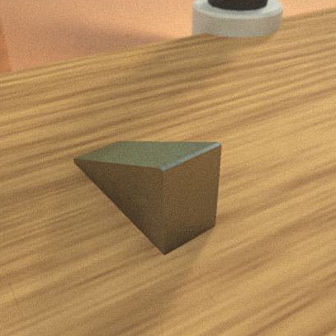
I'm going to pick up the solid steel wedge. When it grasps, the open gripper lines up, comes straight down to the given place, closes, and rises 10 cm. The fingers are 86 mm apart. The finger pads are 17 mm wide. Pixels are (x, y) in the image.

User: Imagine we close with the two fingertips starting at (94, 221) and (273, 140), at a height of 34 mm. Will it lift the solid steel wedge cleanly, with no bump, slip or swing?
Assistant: Yes
